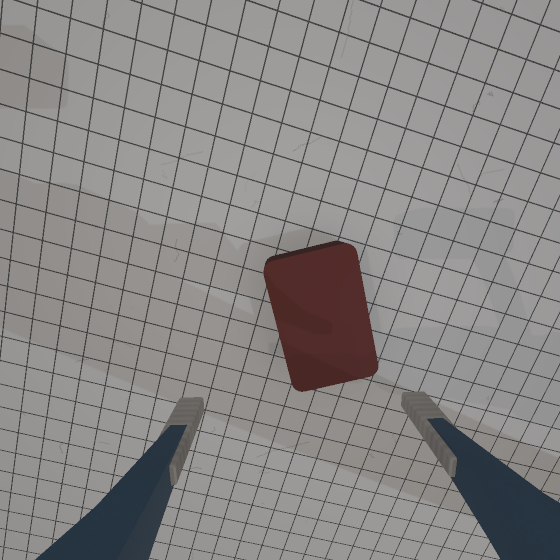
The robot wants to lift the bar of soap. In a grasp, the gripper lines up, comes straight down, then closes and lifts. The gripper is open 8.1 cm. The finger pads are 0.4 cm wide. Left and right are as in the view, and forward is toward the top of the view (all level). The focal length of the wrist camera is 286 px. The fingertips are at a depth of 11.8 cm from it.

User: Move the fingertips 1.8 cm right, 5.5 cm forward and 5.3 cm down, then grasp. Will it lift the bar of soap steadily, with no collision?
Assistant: No
